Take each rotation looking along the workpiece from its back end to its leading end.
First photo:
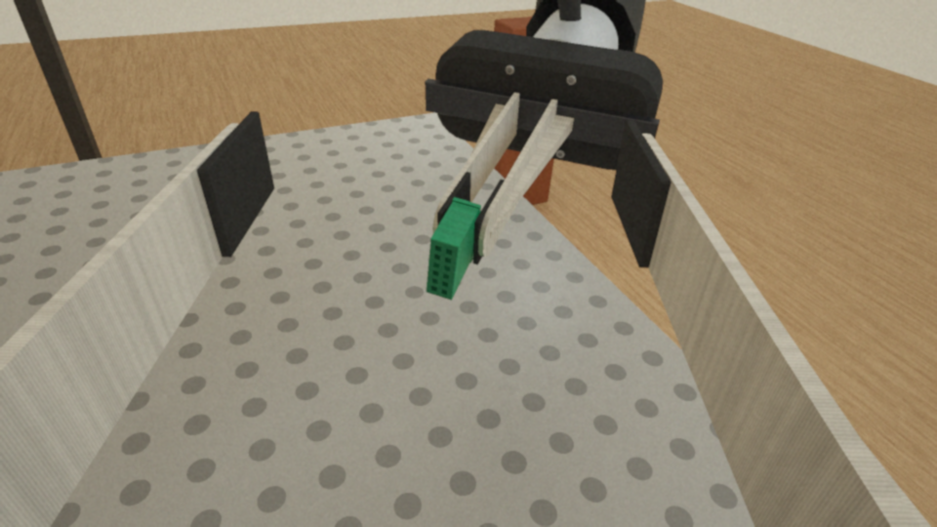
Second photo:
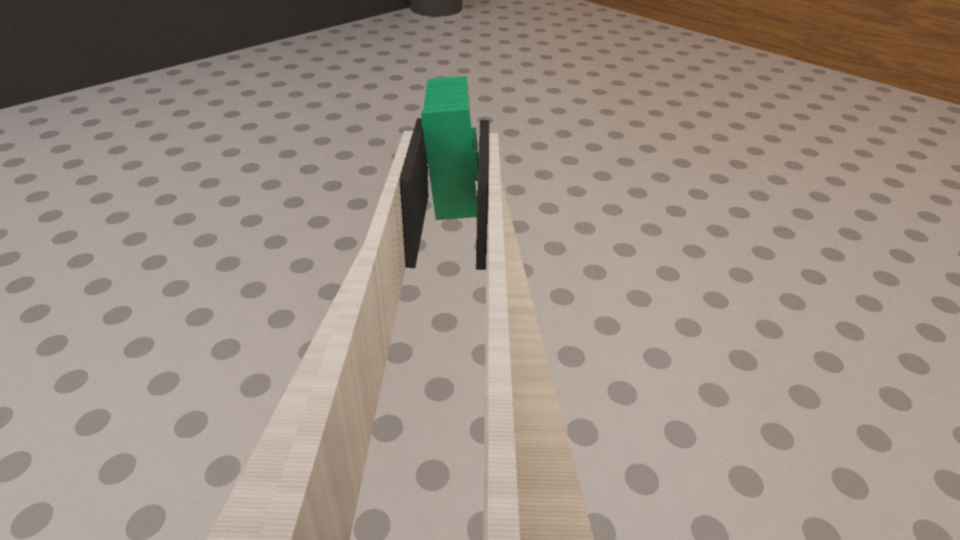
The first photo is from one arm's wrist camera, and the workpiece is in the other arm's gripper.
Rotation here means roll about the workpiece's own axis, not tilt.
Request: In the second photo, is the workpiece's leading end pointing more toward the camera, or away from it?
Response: Away
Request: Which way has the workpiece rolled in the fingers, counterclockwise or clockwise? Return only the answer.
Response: Counterclockwise
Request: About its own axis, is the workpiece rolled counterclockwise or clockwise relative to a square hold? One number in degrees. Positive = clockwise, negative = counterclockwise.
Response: -5
